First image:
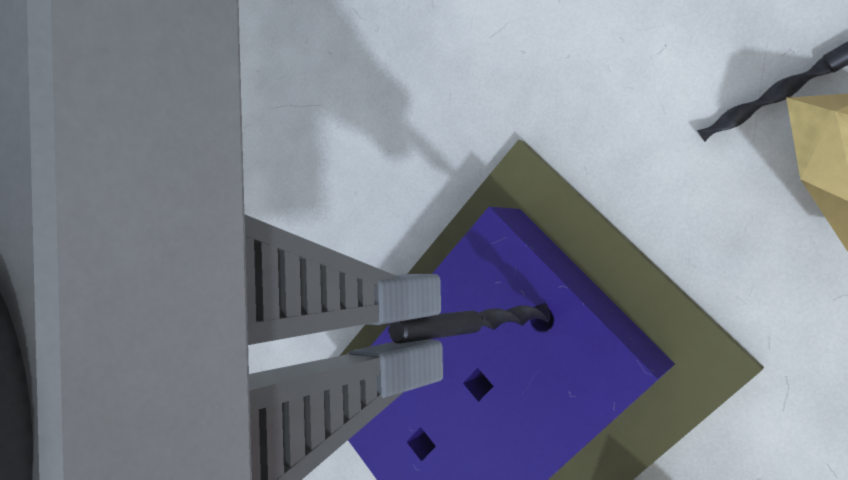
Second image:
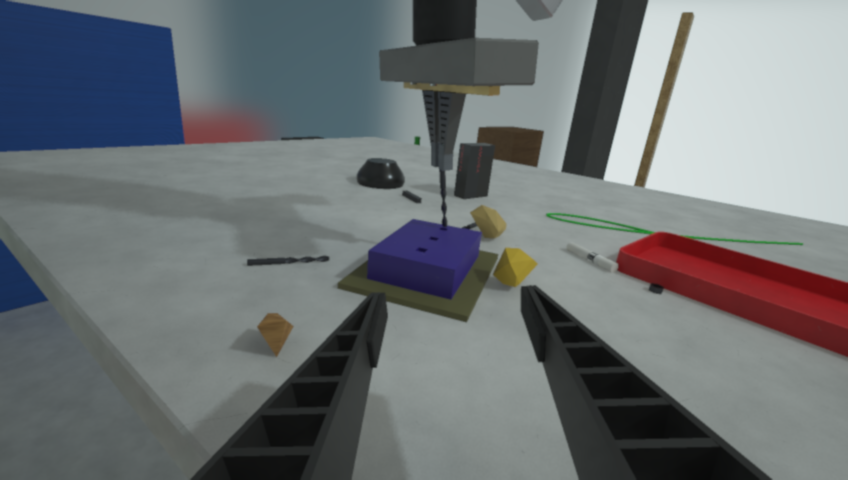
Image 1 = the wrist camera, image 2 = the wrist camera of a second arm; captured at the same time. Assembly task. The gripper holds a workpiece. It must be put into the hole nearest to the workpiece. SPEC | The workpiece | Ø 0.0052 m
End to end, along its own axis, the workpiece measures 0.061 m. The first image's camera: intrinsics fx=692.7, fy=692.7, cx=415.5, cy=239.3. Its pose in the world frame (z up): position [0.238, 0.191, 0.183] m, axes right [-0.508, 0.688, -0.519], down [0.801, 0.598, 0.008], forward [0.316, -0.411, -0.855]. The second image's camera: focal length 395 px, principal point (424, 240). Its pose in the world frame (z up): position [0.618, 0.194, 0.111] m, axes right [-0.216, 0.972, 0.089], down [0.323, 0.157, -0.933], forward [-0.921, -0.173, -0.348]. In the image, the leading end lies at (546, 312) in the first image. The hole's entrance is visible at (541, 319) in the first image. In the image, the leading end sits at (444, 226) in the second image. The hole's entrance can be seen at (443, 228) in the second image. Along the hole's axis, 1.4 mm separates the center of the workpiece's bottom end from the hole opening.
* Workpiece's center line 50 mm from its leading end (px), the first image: (430, 326)
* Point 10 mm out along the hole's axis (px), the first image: (527, 323)
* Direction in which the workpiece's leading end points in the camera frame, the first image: [0.64, 0.02, 0.77]
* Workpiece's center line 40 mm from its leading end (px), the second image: (442, 181)
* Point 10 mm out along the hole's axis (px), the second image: (444, 217)
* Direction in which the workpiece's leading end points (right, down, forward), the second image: [0.06, 0.92, 0.38]
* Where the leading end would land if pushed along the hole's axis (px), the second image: (444, 228)
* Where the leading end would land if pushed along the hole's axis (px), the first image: (547, 312)
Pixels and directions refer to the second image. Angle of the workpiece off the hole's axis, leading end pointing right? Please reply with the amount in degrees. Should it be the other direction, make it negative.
8
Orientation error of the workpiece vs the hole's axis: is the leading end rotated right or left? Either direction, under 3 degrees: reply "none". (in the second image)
Right
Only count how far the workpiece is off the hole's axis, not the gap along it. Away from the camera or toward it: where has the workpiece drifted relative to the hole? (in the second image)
Away from it
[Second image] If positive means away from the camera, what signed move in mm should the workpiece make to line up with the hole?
-3 mm
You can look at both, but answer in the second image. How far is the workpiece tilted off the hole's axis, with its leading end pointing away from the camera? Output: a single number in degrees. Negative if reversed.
3
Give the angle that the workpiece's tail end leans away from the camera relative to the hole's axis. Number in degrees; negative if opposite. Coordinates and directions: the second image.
-3
